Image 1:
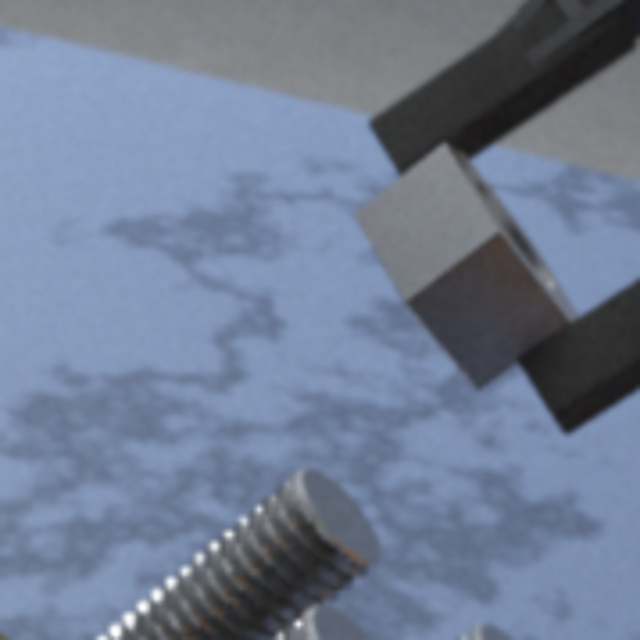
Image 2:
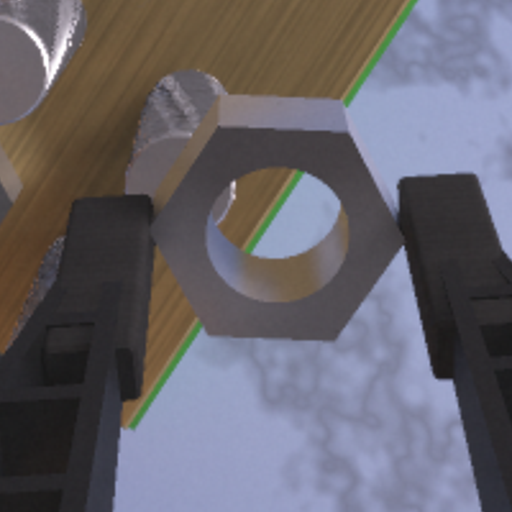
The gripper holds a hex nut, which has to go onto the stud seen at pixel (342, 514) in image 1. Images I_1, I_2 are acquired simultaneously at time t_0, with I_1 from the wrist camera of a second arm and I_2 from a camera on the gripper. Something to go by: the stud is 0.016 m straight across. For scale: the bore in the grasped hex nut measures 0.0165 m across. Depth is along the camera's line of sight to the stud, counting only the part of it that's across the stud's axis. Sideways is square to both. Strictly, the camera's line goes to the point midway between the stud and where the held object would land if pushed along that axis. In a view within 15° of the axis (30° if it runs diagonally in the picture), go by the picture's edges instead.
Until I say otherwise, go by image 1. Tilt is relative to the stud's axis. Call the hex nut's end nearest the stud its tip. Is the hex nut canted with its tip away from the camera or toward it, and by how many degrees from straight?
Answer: Tip toward the camera, 4°
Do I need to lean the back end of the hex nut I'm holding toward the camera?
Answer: Yes.
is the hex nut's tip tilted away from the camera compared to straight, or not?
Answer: no
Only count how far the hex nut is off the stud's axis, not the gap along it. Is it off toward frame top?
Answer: Yes
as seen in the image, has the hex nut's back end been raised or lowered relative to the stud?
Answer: it's been lowered.
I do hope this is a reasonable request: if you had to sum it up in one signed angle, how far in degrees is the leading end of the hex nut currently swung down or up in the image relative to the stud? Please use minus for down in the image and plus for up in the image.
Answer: +4°
